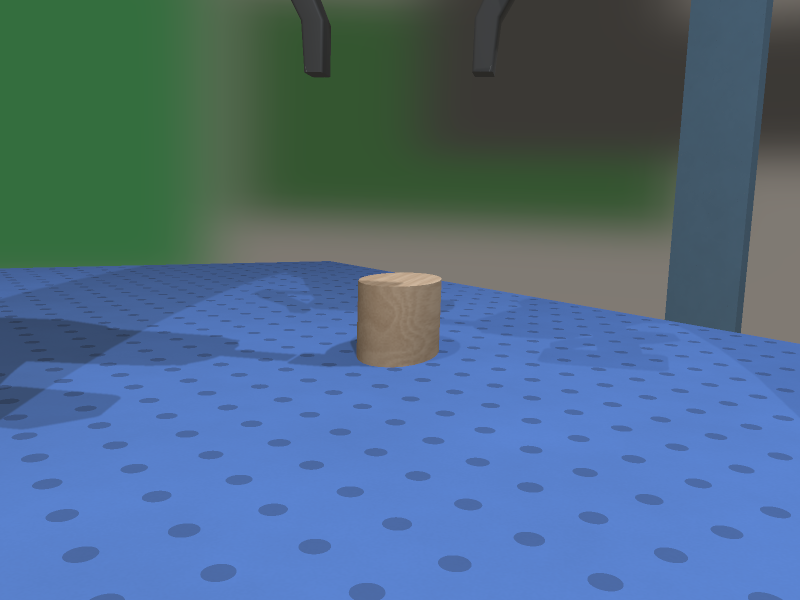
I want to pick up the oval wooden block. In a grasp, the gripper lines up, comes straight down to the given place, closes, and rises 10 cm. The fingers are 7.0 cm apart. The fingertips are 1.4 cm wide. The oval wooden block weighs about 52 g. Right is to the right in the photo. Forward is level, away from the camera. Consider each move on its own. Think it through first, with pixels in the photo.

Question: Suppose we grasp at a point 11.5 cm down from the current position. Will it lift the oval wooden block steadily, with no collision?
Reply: Open fingertips: [322, 312] and [462, 321]
Their height above the table: 2.2 cm
Way in: clear.
The fingers overlap it by 1.7 cm from their tips.
Width at the pads: 3.6 cm
Once gripped, the pads press on it about 15° from head-on.
Weight: about 52 g
Center of mass: [399, 315], 1.9 cm horizontally from the middle of where it's gripped
The pads can hold that.
Answer: Yes.

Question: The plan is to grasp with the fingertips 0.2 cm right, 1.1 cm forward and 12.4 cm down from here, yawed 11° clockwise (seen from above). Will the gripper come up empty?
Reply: Open fingertips: [334, 323] and [461, 337]
Their height above the table: 1.3 cm
Way in: clear.
The fingers overlap it by 2.5 cm from their tips.
Width at the pads: 3.9 cm
Once gripped, the pads press on it head-on.
Weight: about 52 g
Center of mass: [399, 315], 0.8 cm horizontally from the middle of where it's gripped
The pads can hold that.
Answer: No.

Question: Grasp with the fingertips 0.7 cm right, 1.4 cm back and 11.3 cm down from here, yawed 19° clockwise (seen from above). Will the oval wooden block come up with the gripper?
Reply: Open fingertips: [343, 310] and [473, 326]
Their height above the table: 2.4 cm
Way in: clear.
The fingers overlap it by 1.5 cm from their tips.
They meet a corner or a slope.
That's too steep for friction to hold.
Answer: No

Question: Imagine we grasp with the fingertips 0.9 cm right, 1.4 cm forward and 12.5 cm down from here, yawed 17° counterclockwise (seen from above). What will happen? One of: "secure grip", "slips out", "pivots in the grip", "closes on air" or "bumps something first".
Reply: Open fingertips: [339, 331] and [475, 333]
Their height above the table: 1.1 cm
Way in: clear.
The fingers overlap it by 2.7 cm from their tips.
Width at the pads: 4.2 cm
Once gripped, the pads press on it about 10° from head-on.
Weight: about 52 g
Center of mass: [399, 315], 0.5 cm horizontally from the middle of where it's gripped
The pads can hold that.
Answer: secure grip

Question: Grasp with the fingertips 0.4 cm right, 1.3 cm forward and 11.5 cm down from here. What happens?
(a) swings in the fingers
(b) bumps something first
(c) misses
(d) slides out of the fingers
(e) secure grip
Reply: Open fingertips: [333, 308] and [467, 317]
Their height above the table: 2.2 cm
Way in: clear.
The fingers overlap it by 1.7 cm from their tips.
Width at the pads: 3.9 cm
Once gripped, the pads press on it head-on.
Weight: about 52 g
Center of mass: [399, 315], 0.5 cm horizontally from the middle of where it's gripped
The pads can hold that.
Answer: e

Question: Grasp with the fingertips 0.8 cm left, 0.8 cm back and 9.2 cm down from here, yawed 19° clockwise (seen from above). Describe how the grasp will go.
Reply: Open fingertips: [317, 265] and [442, 276]
Their height above the table: 4.5 cm
Way in: clear.
Between the pads: nothing. They close 0.7 cm short of it.
Answer: The fingers miss it, and close on air.
